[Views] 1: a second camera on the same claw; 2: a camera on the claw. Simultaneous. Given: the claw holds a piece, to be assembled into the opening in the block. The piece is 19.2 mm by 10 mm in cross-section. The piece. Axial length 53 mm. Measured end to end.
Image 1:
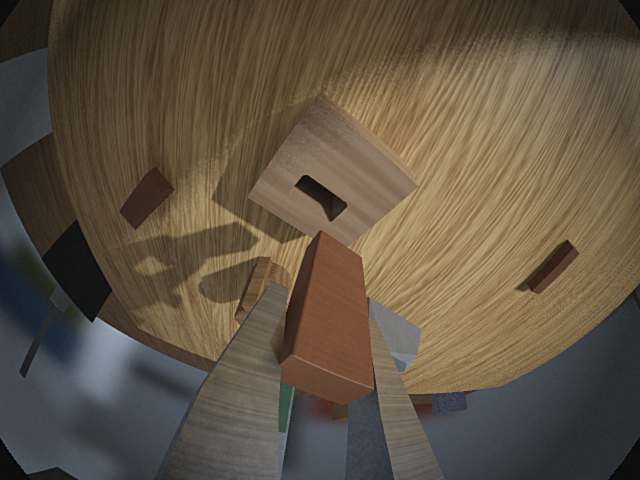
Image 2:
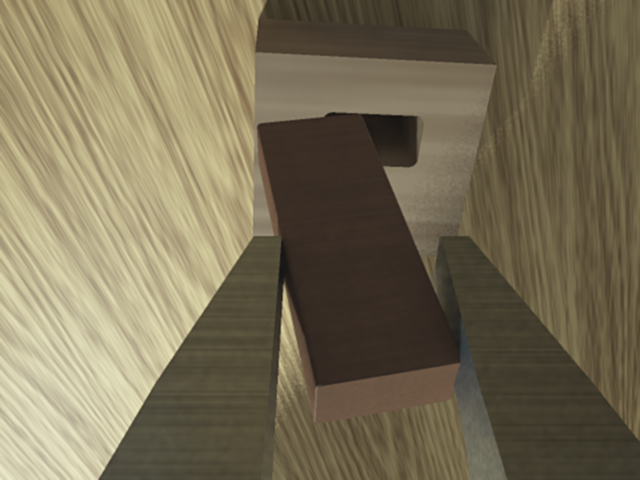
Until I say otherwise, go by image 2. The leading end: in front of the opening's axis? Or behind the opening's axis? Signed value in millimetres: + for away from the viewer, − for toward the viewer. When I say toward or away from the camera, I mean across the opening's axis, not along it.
-9.9
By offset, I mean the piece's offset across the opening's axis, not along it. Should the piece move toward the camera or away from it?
away
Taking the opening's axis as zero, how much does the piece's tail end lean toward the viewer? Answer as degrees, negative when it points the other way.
-15
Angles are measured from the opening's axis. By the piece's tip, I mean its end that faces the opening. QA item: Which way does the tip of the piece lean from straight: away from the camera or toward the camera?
The tip leans 15° toward the camera.
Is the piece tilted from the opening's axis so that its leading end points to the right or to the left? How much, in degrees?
left, 6 deg
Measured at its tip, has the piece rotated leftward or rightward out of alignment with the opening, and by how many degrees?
Leftward, 6°
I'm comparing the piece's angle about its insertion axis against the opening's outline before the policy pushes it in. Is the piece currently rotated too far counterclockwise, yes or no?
Yes.
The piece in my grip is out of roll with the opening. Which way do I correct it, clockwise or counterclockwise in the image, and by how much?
Clockwise, by 4°.
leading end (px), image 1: (334, 253)
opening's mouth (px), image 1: (318, 199)
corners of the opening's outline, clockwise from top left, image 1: (304, 172), (349, 204), (330, 223), (287, 194)
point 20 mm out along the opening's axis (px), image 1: (311, 233)
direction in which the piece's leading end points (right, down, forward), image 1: [0.10, -0.40, 0.91]
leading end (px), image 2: (309, 139)
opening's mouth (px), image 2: (371, 140)
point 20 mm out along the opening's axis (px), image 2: (384, 187)
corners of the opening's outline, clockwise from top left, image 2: (323, 111), (425, 116), (416, 167), (319, 164)
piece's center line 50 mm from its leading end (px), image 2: (382, 376)
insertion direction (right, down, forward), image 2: [-0.06, -0.56, 0.83]
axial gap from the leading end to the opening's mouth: 14.7 mm
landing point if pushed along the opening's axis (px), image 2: (306, 108)
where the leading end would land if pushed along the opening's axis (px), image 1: (336, 228)
